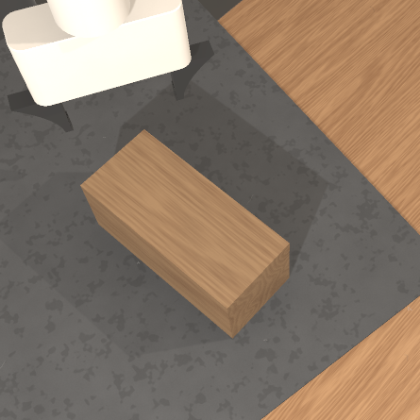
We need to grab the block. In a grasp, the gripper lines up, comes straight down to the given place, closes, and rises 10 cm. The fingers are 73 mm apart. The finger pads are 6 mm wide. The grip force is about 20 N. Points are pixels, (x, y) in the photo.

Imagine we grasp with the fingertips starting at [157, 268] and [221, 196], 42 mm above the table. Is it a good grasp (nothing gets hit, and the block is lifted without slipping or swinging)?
Yes.
